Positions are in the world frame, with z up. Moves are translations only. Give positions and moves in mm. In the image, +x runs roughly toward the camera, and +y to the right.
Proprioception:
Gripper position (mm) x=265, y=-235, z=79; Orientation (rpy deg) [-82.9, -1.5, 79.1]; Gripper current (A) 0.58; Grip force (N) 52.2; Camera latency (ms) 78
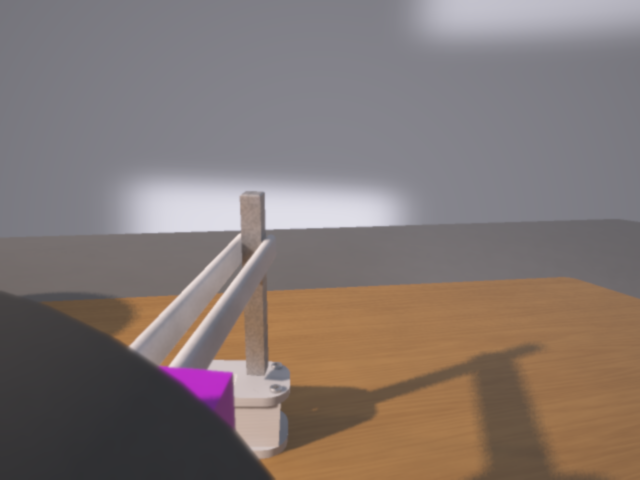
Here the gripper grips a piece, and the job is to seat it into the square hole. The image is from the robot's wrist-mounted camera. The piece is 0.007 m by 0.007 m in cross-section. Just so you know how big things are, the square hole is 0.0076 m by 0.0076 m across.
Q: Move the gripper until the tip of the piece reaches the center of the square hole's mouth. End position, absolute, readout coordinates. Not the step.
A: x=264, y=-248, z=75
